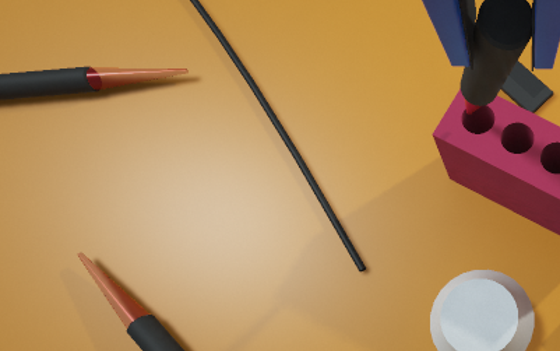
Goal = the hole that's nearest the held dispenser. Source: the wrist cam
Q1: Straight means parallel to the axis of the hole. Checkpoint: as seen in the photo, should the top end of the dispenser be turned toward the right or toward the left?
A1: left
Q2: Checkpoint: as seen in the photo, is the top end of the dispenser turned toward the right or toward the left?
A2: right
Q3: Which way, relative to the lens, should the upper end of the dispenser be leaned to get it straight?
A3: Away from the lens
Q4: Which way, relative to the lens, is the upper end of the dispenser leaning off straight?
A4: Toward the lens
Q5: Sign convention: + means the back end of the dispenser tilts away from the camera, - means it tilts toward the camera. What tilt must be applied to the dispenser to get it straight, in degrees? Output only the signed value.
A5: +17
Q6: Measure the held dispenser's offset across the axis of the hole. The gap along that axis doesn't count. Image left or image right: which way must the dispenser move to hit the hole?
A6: Image right
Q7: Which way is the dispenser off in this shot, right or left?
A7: It's off to the left.
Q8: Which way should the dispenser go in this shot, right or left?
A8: It should go right.
